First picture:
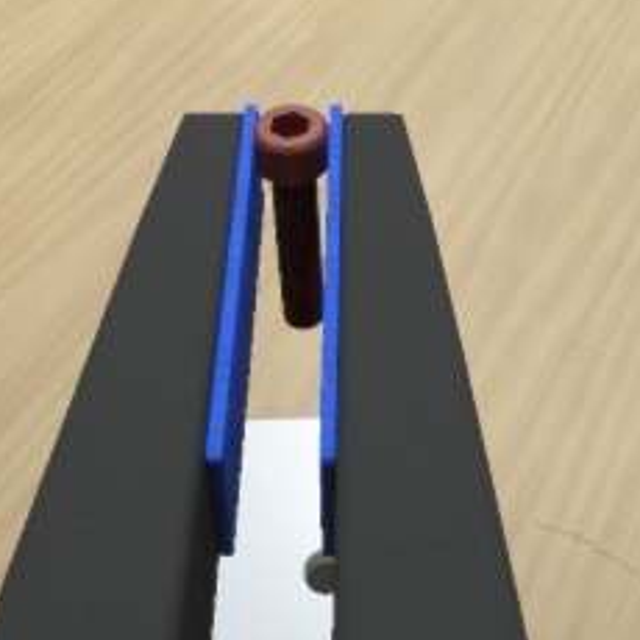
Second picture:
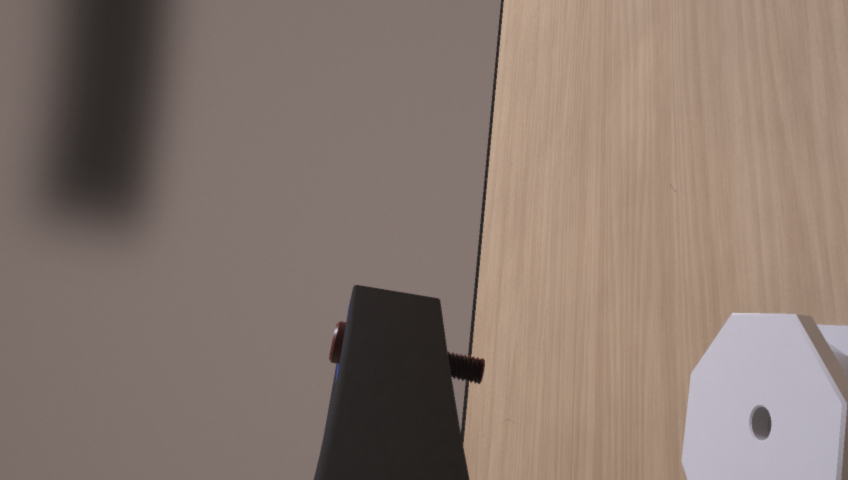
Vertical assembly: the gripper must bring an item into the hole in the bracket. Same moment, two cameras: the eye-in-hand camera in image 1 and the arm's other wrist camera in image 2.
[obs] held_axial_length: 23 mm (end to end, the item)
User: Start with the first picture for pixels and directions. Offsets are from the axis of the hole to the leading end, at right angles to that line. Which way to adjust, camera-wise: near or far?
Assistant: Near.
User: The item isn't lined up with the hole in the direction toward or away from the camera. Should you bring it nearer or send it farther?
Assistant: Nearer
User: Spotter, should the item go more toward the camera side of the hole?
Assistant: Yes
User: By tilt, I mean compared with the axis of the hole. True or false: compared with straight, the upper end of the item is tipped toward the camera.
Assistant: False
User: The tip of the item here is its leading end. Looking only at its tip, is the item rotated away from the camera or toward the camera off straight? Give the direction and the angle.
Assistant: Toward the camera, 3.6°
